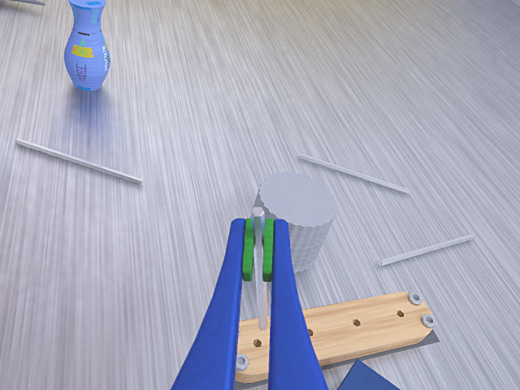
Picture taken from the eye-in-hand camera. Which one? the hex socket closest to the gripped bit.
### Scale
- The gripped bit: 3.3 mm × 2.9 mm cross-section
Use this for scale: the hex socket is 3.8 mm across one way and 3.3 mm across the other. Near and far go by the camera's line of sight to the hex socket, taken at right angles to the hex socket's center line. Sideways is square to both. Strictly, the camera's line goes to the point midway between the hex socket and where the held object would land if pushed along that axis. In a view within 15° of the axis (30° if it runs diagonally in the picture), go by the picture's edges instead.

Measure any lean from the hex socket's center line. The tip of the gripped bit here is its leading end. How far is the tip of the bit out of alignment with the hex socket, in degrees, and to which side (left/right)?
11 degrees, right
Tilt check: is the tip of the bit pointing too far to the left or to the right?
right
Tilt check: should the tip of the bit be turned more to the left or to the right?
left
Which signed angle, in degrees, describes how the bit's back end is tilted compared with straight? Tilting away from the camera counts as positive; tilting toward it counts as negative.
-12°
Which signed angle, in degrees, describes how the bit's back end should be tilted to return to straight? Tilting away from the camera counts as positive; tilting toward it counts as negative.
+12°
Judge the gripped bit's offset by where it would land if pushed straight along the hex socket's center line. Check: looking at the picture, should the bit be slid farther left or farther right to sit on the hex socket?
Farther right
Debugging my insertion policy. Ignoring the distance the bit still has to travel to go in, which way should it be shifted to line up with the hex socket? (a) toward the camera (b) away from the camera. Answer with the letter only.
b
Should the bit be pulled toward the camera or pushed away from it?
pushed
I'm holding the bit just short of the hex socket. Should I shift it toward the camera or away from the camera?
I should shift it away from the camera.
